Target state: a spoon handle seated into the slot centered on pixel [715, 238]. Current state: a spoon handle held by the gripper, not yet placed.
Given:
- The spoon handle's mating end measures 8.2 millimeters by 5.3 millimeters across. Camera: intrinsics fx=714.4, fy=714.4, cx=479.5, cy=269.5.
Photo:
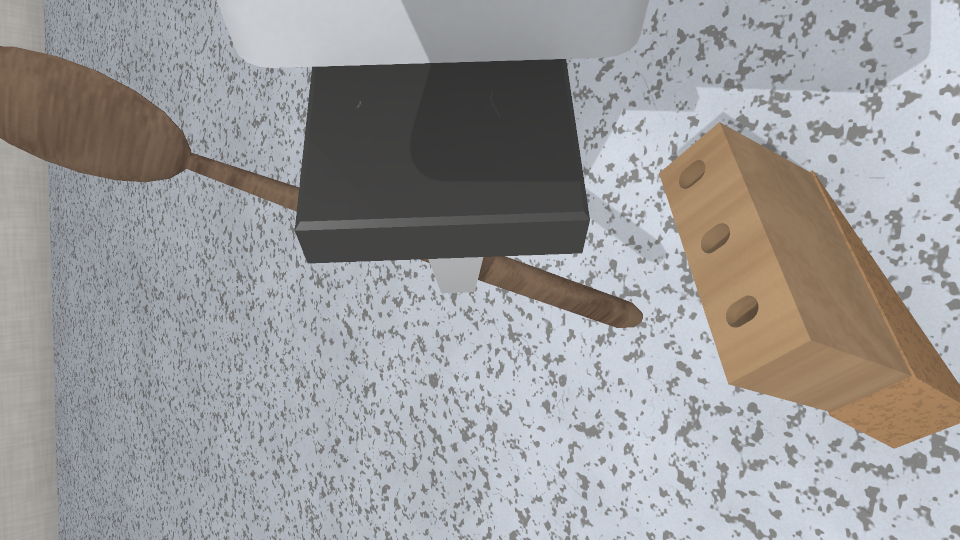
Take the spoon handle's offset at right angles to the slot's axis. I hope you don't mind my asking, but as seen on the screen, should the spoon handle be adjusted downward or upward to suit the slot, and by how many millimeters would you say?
Upward, 26 mm

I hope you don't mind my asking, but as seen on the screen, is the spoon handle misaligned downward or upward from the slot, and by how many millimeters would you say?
Downward, 26 mm

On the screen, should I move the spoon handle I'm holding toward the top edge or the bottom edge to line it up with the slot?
top

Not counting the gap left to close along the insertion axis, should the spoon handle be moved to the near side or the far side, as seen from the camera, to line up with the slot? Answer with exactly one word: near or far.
near

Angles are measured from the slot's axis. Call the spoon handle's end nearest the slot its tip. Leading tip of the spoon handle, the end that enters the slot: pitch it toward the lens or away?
Away

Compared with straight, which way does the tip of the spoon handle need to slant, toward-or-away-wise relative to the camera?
Away from the camera

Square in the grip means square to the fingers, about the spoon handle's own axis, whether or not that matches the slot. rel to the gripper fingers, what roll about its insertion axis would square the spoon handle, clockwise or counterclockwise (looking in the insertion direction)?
clockwise

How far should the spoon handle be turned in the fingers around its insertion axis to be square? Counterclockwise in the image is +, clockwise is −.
-4°
